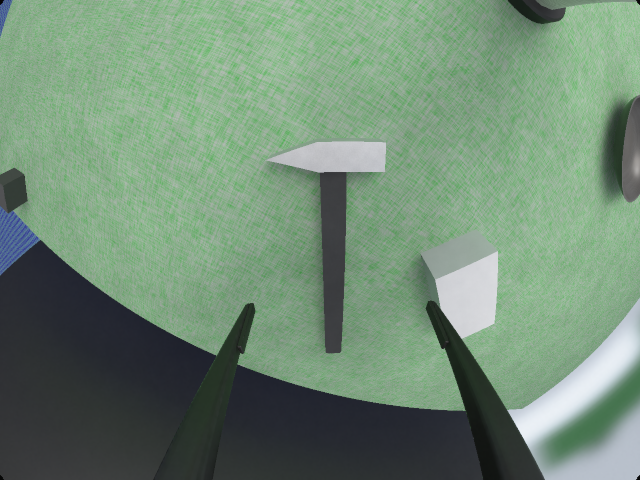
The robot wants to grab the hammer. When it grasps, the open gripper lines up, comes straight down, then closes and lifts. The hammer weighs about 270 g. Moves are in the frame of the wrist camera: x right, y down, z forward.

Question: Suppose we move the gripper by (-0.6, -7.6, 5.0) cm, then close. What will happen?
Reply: The fingers miss it, and close on air.

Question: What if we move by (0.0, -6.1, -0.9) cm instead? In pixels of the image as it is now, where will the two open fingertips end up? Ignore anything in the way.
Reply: (249, 185) and (434, 187)

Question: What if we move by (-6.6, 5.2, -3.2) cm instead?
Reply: (139, 398) and (301, 431)

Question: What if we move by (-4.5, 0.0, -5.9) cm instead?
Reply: (108, 333) and (363, 364)

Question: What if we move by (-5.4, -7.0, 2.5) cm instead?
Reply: (189, 186) and (324, 180)
